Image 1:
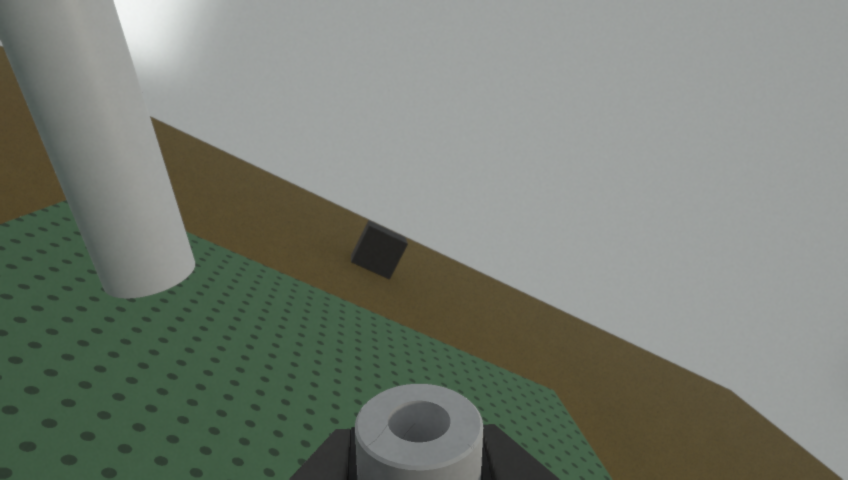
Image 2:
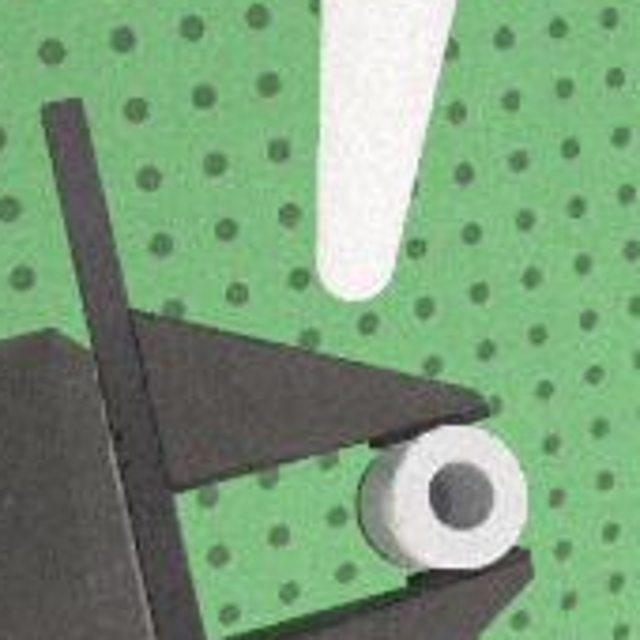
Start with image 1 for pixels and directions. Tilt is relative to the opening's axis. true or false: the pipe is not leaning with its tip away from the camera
false

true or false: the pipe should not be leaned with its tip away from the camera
true

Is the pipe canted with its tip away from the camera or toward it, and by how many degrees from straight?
Tip away from the camera, 7°

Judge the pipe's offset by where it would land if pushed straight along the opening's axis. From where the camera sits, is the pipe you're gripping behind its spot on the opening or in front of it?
In front

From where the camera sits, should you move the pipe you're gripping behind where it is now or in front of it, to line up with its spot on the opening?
Behind

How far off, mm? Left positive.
29 mm

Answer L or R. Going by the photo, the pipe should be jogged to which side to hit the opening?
R

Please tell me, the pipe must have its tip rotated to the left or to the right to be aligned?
To the left.

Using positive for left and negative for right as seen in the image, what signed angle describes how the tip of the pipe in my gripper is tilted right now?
-6°

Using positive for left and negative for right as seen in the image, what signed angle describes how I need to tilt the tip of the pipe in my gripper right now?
6°
